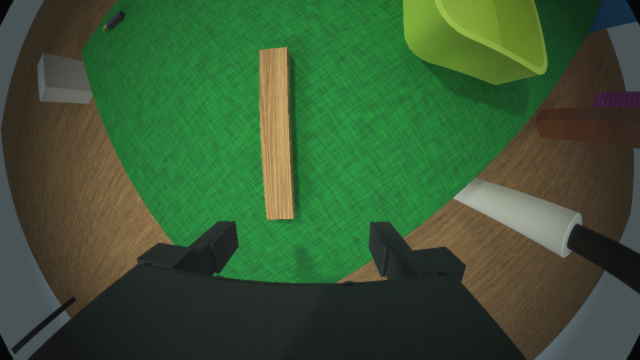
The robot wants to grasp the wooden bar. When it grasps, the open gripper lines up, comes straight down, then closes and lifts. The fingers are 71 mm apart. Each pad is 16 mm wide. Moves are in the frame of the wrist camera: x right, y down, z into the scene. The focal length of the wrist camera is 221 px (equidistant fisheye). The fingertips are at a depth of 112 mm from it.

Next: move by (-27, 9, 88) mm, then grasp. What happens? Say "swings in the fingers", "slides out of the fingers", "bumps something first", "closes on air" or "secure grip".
secure grip

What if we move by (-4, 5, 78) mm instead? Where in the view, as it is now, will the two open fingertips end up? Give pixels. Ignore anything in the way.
(264, 219) and (344, 219)

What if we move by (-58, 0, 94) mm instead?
(218, 208) and (286, 210)

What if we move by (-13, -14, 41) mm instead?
(240, 201) and (337, 201)

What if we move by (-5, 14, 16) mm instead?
(240, 248) and (354, 250)

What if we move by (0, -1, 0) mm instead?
(237, 231) and (369, 232)

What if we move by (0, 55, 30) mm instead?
(258, 295) and (356, 296)

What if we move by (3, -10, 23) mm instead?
(254, 210) and (366, 210)

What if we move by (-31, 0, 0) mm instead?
(190, 230) and (310, 235)
